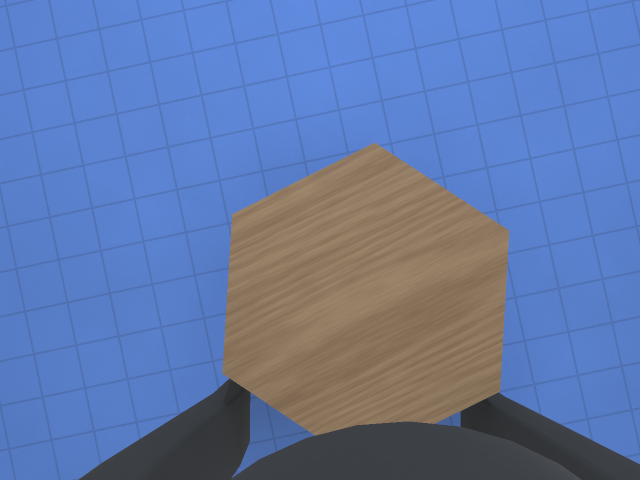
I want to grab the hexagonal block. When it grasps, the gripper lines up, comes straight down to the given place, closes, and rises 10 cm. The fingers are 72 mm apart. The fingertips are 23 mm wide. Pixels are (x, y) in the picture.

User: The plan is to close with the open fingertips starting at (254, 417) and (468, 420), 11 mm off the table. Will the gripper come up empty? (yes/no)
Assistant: yes
